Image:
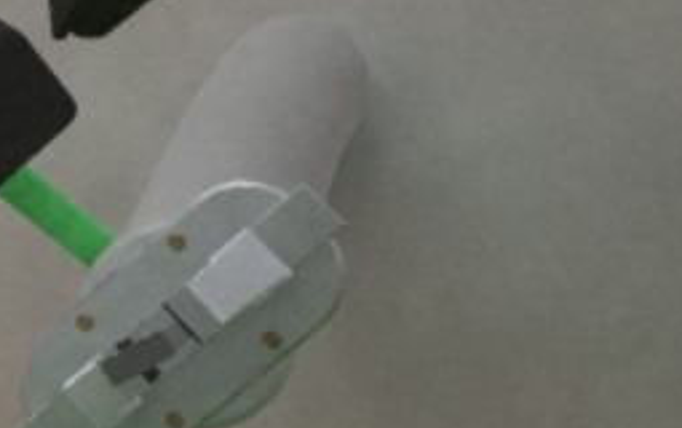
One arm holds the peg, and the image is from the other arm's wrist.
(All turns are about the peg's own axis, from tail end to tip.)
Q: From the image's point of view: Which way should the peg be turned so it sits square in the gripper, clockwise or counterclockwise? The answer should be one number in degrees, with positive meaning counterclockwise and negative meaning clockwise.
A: 11
